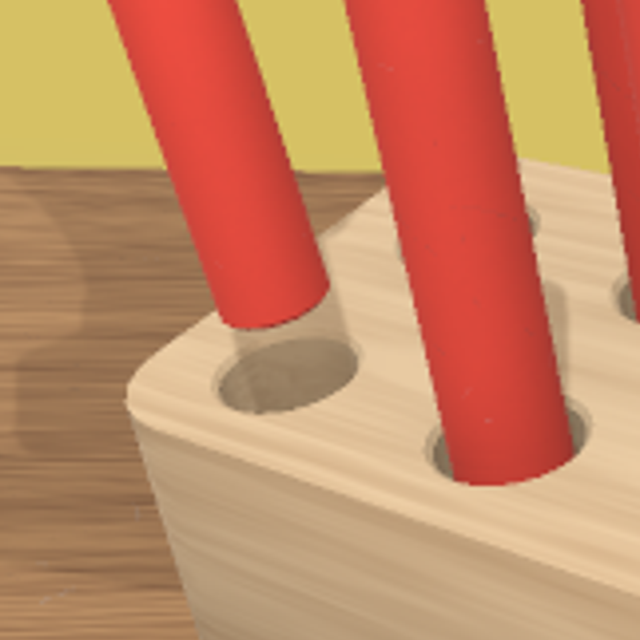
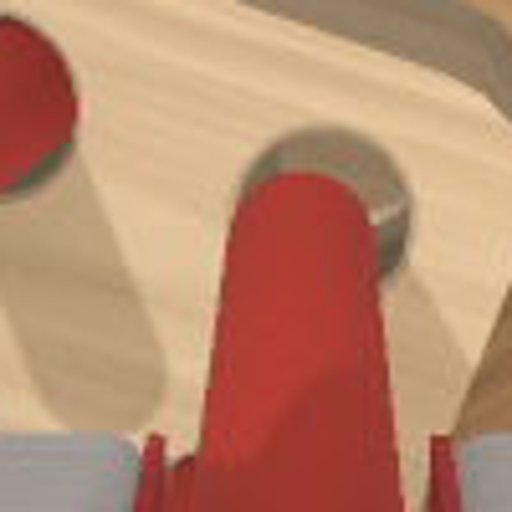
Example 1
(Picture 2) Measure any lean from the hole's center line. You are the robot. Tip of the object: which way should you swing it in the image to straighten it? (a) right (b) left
a

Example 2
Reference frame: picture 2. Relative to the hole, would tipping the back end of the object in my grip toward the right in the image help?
No

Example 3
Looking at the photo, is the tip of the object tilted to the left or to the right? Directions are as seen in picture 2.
To the left.

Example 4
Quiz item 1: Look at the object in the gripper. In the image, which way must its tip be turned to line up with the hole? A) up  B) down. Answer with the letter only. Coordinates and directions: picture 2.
B

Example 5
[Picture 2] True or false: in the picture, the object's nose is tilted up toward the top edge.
True

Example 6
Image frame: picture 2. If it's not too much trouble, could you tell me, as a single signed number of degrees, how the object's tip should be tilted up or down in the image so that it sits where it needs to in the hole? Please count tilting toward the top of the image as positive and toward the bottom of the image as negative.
-3°

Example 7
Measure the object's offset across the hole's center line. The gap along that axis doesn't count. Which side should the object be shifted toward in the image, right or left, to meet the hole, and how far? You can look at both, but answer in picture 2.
Right, 0.8 mm

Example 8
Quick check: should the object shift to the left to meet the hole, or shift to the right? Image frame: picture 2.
It should shift to the right.
